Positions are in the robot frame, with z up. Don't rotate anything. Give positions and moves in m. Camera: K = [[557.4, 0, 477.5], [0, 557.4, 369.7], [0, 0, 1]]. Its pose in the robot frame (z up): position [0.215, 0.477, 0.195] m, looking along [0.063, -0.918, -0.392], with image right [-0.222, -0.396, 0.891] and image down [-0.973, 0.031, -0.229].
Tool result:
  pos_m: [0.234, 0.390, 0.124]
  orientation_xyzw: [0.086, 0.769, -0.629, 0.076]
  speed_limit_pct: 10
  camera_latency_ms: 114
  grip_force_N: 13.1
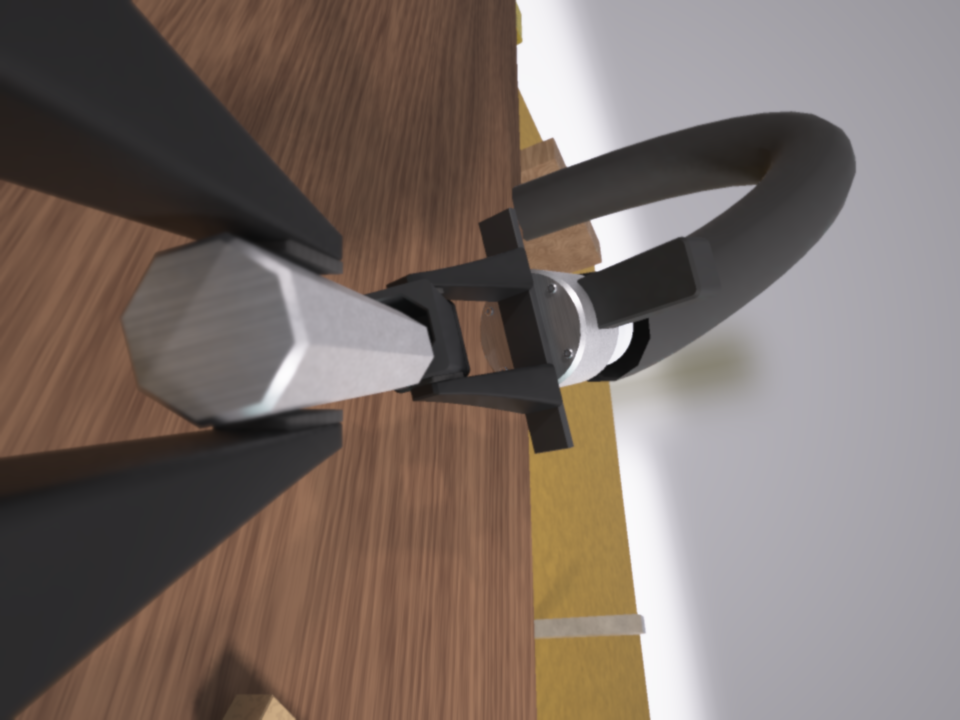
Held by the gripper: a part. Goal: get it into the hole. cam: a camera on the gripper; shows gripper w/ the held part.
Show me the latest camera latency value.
114 ms
